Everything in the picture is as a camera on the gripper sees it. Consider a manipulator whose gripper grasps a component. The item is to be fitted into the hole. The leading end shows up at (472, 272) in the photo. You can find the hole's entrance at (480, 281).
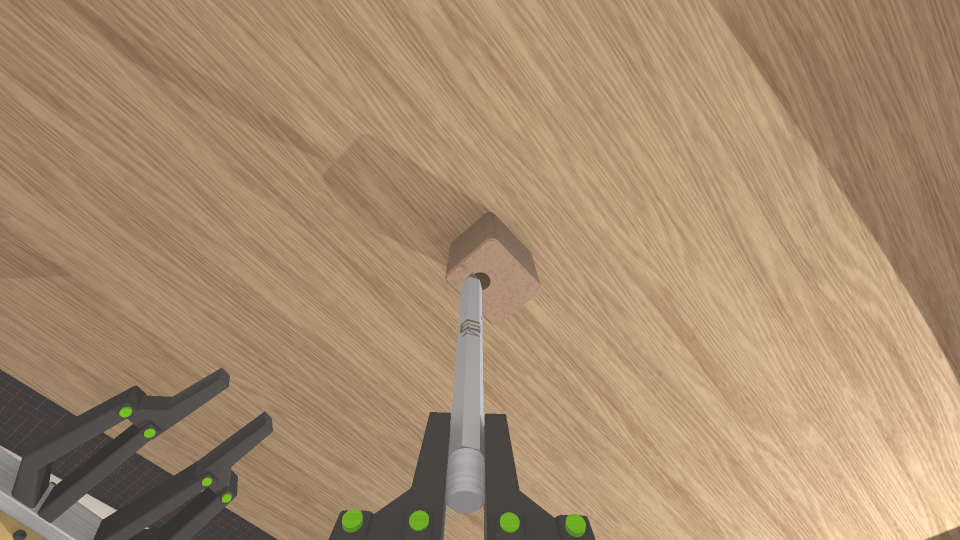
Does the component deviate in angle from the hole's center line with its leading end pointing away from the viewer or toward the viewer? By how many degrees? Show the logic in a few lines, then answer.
If it were straight, the component would be seen about 26° from end-on
It's seen about 26° from end-on
Its rear end leans 26 - 26 = 0°
Answer: 0°
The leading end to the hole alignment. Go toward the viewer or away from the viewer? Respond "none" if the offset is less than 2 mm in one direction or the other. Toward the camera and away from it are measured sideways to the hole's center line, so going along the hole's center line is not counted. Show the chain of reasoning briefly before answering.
Leading end at (472, 272), hole at (480, 281)
Gap along the axis ≈ 2.0 mm
Pushed straight in, it lands at (472, 271)
Its miss has a component of 9.9 px toward the viewer
Scale that way ≈ 1.61 px/mm
Offset = 9.9 / 1.61 = 6.1 mm
Answer: Away
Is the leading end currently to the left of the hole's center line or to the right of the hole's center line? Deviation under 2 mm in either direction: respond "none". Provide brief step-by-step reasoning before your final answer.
Leading end at (472, 272), hole at (480, 281)
Gap along the axis ≈ 2.0 mm
Pushed straight in, it lands at (472, 271)
Its miss has a component of 8.0 px to the left
Scale that way ≈ 1.79 px/mm
Offset = 8.0 / 1.79 = 4.5 mm
Answer: Left
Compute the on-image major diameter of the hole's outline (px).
20 px
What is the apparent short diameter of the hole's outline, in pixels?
18 px
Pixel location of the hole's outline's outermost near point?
(480, 272)
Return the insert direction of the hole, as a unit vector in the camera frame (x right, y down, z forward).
[0.00, -0.42, 0.91]
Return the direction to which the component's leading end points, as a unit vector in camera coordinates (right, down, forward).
[0.00, -0.43, 0.90]
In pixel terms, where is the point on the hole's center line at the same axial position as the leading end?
(480, 283)
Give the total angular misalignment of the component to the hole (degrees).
0°
